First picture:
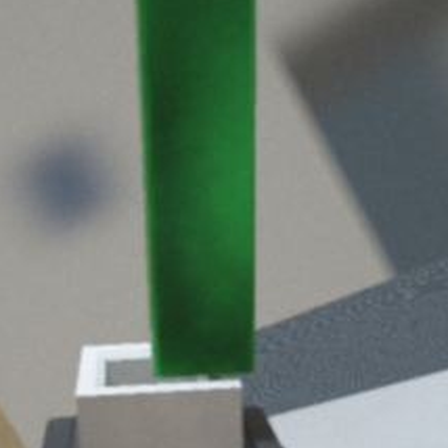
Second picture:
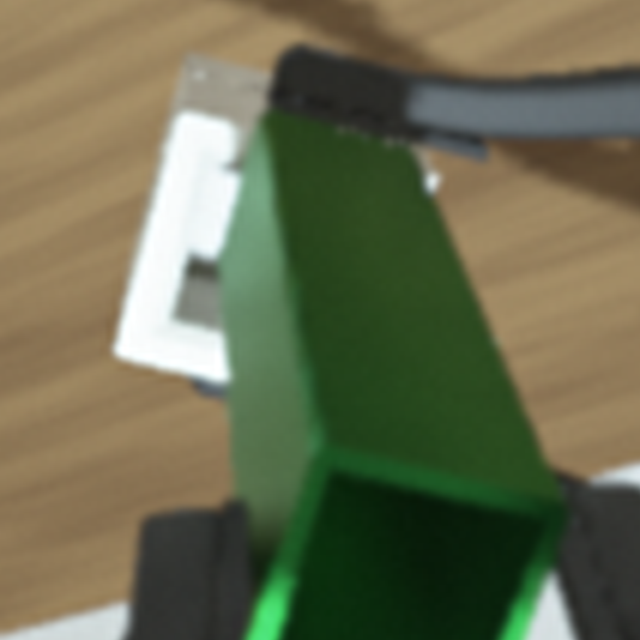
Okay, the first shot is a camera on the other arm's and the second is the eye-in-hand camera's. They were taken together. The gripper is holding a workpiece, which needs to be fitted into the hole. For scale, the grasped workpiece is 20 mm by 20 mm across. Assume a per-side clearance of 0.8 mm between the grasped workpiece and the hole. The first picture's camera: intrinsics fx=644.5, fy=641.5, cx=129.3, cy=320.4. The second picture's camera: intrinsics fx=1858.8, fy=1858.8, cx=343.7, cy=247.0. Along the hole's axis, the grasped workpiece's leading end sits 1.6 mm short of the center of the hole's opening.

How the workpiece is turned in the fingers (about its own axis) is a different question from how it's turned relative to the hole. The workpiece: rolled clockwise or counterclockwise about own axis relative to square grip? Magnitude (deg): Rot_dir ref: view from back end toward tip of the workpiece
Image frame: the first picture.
clockwise, 20°
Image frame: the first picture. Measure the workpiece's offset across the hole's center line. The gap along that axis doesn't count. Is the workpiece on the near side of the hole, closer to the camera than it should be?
Yes
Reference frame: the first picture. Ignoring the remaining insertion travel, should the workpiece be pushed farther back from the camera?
Yes.
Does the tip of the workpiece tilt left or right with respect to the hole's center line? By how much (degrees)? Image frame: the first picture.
0°
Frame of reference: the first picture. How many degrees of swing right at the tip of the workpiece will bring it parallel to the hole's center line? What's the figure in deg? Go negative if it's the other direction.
0
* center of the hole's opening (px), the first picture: (154,364)
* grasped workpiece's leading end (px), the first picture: (199,359)
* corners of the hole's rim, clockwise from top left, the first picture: (104,352), (197,347), (211,378), (103,384)
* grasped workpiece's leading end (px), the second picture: (317,205)
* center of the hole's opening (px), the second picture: (275,267)
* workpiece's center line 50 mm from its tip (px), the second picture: (355,370)
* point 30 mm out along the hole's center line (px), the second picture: (282,361)
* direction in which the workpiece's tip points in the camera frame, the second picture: [-0.08, -0.33, 0.94]
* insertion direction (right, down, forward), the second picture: [-0.06, -0.32, 0.94]
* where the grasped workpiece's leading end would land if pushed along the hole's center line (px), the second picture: (316,201)
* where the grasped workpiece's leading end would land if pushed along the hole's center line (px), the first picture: (199,366)
